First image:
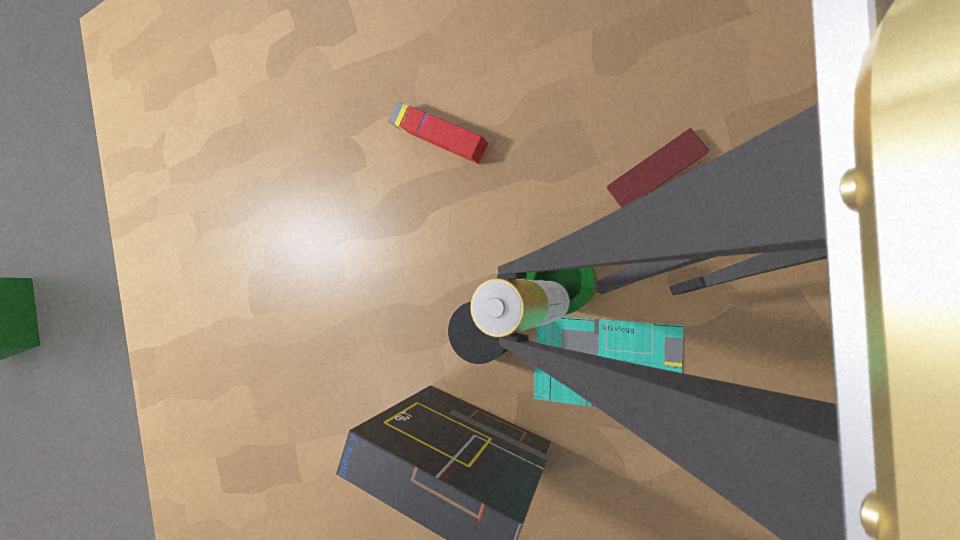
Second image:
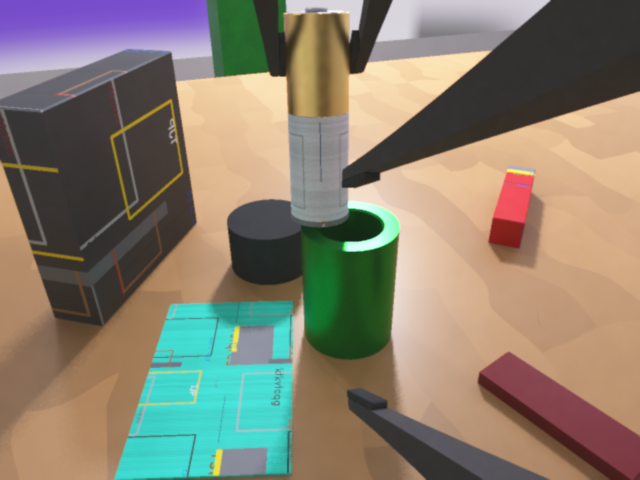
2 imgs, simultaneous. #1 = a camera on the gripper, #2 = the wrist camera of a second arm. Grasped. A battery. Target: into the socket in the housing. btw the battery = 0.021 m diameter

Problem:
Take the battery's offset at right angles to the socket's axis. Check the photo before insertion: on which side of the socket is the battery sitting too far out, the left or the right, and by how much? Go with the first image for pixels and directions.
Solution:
The left, 4.0 mm
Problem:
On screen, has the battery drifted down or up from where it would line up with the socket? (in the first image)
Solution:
Down
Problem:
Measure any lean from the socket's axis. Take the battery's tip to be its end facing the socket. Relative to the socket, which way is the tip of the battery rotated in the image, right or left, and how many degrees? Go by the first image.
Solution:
Right, 7 degrees
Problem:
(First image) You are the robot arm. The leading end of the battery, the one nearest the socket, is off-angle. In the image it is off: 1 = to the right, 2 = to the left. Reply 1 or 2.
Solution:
1
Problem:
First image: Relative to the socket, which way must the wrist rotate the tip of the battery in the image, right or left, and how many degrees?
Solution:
Left, 7 degrees
